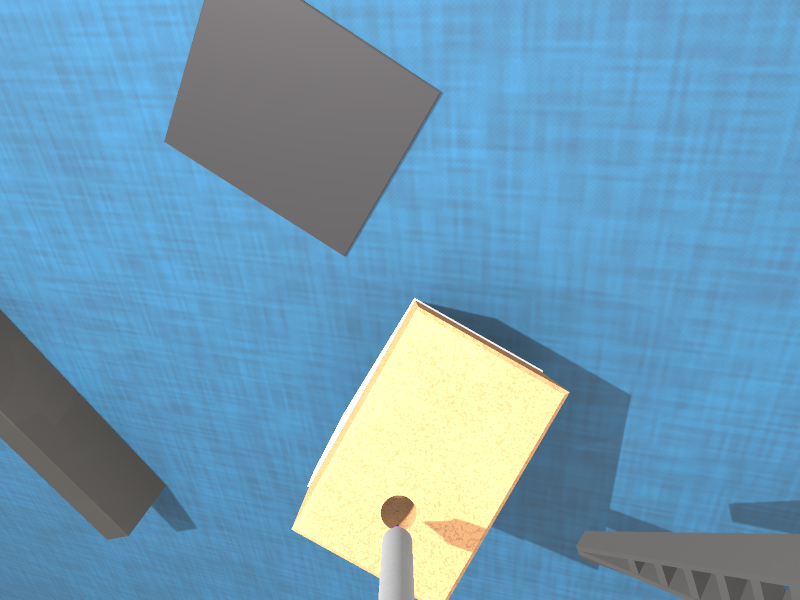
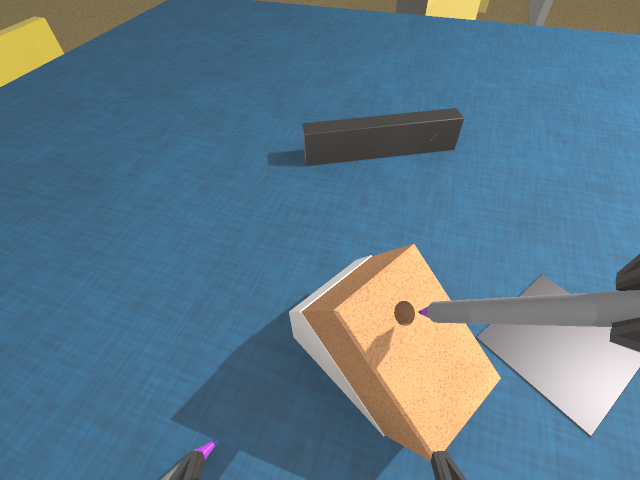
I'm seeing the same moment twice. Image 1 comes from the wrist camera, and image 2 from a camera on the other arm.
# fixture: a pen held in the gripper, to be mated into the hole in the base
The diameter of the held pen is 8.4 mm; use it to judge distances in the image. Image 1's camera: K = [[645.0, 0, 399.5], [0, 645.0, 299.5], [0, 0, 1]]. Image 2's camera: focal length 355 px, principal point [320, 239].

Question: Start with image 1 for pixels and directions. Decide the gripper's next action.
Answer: It's lined up and straight, so guide it straight in.
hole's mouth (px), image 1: [398, 513]
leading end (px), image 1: [397, 526]
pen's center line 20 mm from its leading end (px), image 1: [397, 556]
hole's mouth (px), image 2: [404, 313]
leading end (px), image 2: [419, 312]
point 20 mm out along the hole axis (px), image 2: [433, 312]
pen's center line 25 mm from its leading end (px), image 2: [462, 311]
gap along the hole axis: 10 mm
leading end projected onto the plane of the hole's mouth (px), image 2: [404, 312]
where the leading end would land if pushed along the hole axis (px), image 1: [397, 513]
